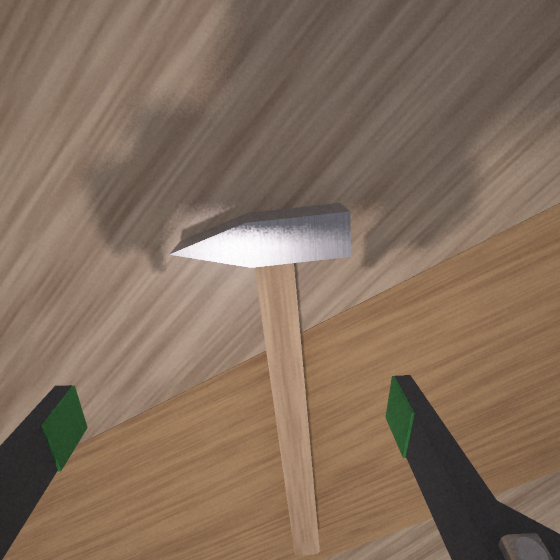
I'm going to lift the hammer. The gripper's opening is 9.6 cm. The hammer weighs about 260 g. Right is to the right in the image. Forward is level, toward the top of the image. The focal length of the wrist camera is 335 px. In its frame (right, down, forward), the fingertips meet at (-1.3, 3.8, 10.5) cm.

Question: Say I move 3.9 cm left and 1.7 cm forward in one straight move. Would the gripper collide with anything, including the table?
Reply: No.
